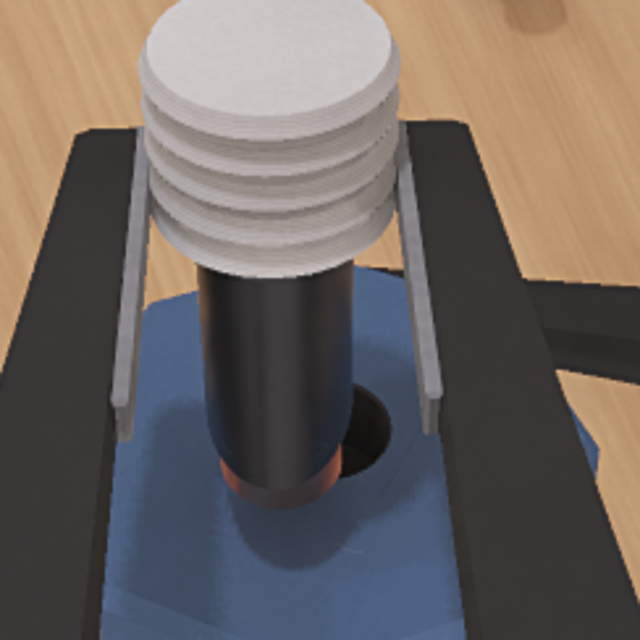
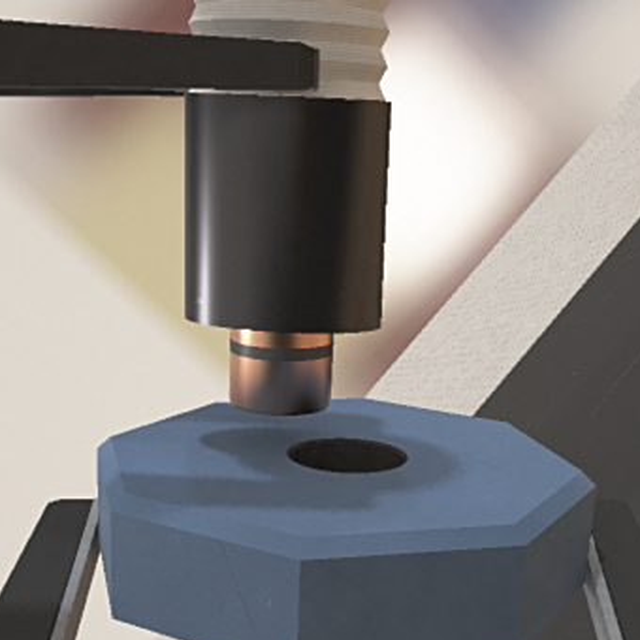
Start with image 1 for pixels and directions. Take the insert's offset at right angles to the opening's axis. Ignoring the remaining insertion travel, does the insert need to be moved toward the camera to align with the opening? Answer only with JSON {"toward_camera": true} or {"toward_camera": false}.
{"toward_camera": false}
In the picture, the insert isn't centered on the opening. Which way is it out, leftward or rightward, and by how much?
Leftward, 5.5 mm
